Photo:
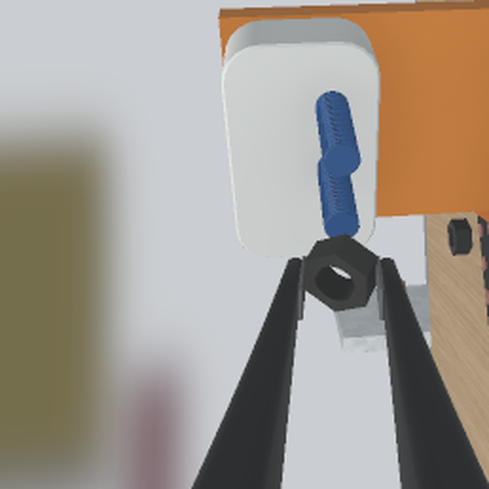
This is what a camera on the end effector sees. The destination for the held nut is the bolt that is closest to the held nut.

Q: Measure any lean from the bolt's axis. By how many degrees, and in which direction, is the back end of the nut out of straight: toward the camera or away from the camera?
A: 4.0°, toward the camera
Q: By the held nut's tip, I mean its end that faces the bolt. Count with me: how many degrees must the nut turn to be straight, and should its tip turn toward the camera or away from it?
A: 4.0 degrees, toward the camera.
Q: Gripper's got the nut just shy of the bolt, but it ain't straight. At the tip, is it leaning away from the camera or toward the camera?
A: Away
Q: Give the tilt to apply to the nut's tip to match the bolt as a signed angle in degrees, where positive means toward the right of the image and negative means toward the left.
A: -25.8°
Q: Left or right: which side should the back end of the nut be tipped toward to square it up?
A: Right
